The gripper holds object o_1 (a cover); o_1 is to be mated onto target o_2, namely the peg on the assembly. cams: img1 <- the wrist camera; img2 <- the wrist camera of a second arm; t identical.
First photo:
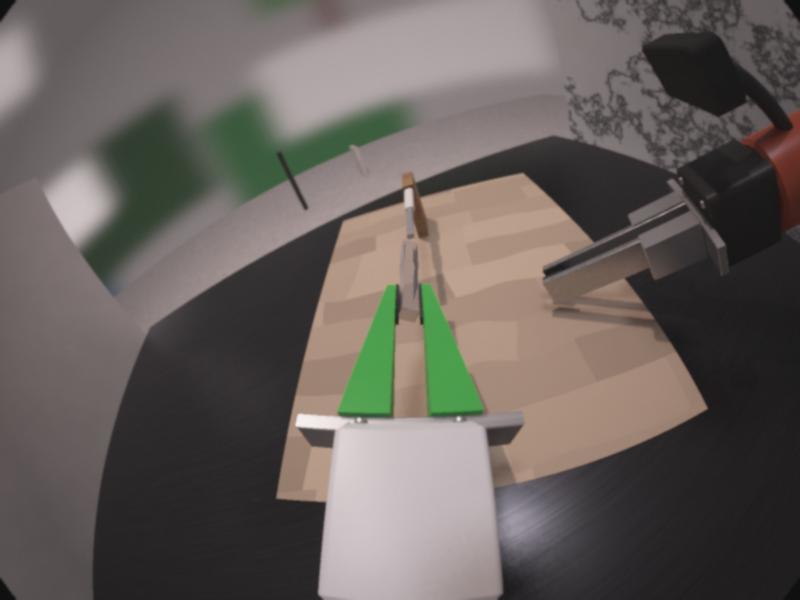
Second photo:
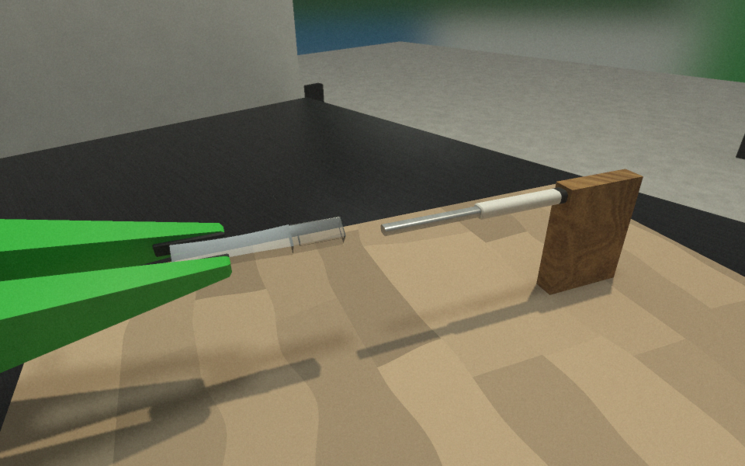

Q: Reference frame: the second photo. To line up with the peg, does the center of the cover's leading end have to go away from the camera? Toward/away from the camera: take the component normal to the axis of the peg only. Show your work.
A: The second photo: leading end at (341,230), peg at (383,230)
The first photo: leading end at (408,245), peg at (410,236)
Let g be the gap along the axis, d the offset away from the second photo's camera, and s the offset downward in the second photo
s ≈ -3.6 mm
In the second photo it looks 18.1 mm out along the axis: 0.95 g + 0.32 d = 18.1
In the first photo it looks -1.5 mm across the axis (right is positive): -0.71 d + 0.71 s = -1.5
Solving: g = 19.6 mm, d = -1.5 mm
So: yes
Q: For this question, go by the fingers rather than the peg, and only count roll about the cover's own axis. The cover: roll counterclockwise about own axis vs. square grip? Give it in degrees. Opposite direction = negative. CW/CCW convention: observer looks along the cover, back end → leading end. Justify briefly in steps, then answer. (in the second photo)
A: Across its leading end, its midline runs from (338,220) to (344,240)
Square in the fingers, that would run from (338,222) to (345,238)
So it's rolled about 20° clockwise
So: -20
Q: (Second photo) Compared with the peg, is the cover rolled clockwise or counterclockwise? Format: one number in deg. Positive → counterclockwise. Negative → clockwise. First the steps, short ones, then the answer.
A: Across its leading end, its midline runs from (338,220) to (344,240)
Matched to the peg, that would run from (338,225) to (345,235)
So it's rolled about 36° clockwise
So: -36
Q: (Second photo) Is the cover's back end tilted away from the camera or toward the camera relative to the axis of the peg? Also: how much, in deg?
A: away, 1 deg
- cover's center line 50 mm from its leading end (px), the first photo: (408,290)
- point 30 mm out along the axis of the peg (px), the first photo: (411,257)
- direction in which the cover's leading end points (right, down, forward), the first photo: [0.02, -0.67, 0.74]
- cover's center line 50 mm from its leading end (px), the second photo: (226,251)
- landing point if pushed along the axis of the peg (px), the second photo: (382,222)
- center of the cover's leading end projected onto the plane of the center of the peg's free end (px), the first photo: (408,232)
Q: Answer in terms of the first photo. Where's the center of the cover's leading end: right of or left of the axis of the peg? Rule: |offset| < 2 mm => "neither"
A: neither
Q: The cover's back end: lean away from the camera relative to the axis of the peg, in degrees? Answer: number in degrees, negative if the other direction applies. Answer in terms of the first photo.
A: 0
